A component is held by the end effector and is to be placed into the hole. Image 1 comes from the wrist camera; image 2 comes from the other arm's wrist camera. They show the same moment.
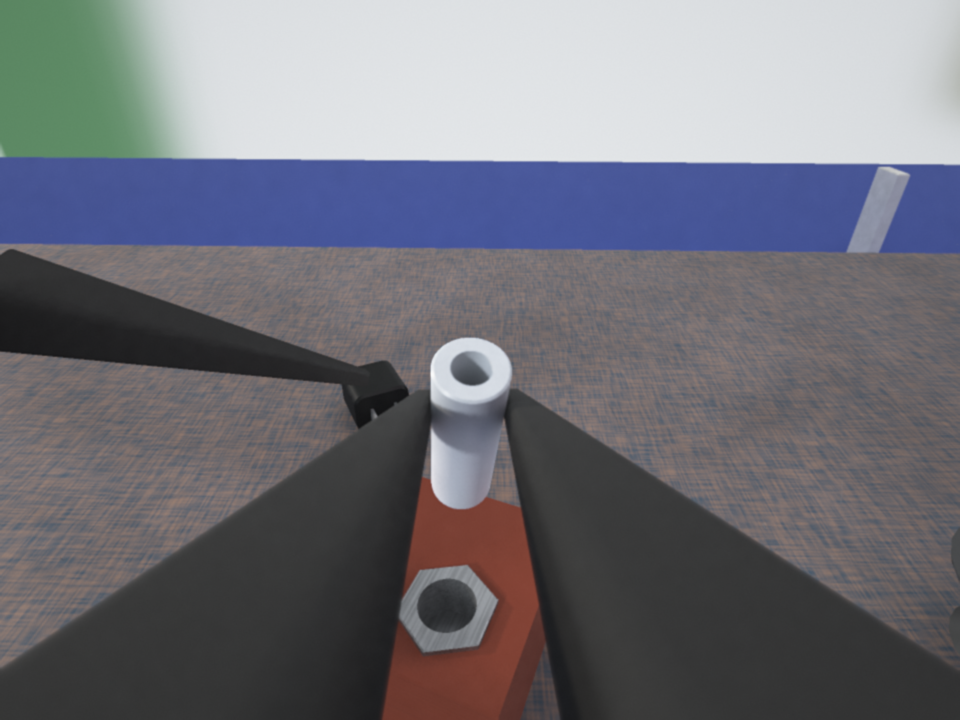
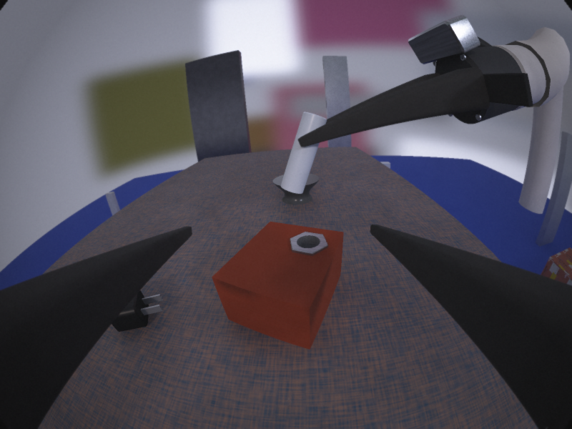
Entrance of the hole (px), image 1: (447, 604)
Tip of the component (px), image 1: (461, 480)
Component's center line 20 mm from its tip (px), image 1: (464, 443)
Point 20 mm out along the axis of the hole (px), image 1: (444, 557)
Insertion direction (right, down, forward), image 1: [0.00, 0.85, 0.53]
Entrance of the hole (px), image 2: (308, 241)
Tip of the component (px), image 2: (291, 189)
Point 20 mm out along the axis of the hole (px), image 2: (307, 216)
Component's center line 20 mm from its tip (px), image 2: (301, 160)
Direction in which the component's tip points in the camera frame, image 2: [-0.29, 0.88, 0.37]
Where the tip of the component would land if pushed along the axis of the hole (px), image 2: (295, 239)
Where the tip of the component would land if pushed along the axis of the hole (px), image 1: (463, 576)

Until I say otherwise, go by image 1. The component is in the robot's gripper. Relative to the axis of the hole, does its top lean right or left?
Right

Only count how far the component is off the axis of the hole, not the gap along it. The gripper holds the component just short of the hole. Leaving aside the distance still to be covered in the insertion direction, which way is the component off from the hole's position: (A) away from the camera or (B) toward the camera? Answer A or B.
A

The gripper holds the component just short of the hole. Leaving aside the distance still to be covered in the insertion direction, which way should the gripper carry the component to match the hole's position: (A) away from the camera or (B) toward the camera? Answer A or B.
B

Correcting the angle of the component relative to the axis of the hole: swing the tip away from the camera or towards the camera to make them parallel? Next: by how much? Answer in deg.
21° towards

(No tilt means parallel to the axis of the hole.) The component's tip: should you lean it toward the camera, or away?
toward

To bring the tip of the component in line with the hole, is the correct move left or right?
Left

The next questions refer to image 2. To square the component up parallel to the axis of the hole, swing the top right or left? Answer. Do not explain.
Left

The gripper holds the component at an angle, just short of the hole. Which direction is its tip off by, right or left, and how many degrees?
Left, 21 degrees
